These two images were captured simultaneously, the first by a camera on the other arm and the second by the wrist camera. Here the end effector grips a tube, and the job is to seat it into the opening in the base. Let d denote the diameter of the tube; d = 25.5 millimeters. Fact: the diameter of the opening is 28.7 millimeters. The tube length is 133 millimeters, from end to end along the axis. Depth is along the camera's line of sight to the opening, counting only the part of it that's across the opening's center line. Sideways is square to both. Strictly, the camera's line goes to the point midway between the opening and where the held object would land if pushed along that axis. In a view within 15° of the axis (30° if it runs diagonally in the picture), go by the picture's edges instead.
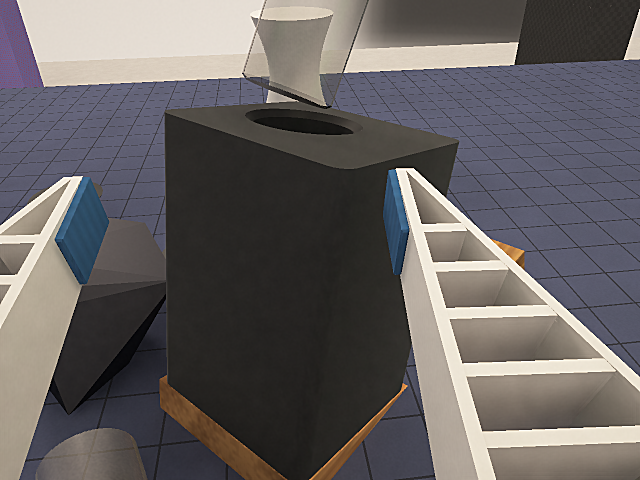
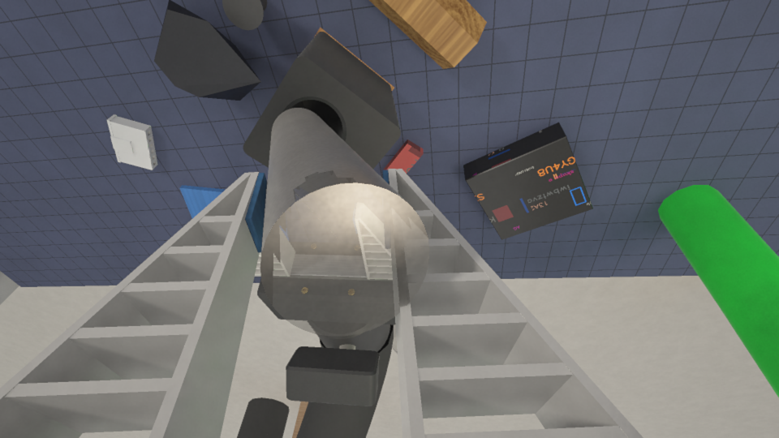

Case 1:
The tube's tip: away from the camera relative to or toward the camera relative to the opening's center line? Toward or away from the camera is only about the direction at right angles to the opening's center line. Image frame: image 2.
Away
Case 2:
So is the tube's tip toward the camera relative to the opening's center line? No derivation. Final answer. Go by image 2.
No
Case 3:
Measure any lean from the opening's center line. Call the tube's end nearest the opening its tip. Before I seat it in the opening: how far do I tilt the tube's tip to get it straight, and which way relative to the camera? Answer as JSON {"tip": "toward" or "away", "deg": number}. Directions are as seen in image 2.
{"tip": "toward", "deg": 16.4}
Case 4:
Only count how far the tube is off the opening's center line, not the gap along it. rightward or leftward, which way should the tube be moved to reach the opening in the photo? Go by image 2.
rightward
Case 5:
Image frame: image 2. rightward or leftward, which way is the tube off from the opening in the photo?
leftward
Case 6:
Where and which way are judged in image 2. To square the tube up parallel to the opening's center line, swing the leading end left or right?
Right
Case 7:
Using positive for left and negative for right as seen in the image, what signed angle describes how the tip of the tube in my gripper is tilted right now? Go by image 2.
6.5°
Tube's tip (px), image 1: (286, 94)
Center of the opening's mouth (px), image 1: (304, 120)
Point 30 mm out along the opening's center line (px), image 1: (317, 1)
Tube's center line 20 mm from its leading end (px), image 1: (310, 19)
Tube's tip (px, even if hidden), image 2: (299, 135)
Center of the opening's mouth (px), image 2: (313, 130)
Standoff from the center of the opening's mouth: 6 mm
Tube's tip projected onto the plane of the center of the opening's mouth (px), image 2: (301, 130)
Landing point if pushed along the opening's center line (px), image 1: (284, 118)
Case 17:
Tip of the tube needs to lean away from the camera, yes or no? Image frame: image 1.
Yes
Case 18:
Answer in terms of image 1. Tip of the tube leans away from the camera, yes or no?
No
